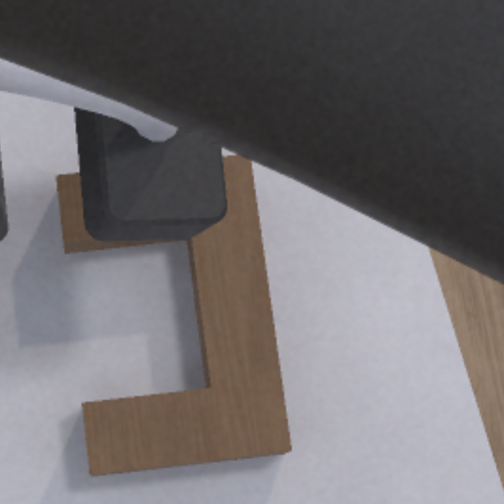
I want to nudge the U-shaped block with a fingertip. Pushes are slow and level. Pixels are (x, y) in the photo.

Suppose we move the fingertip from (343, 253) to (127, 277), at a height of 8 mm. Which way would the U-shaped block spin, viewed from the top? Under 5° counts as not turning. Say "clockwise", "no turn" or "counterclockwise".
counterclockwise
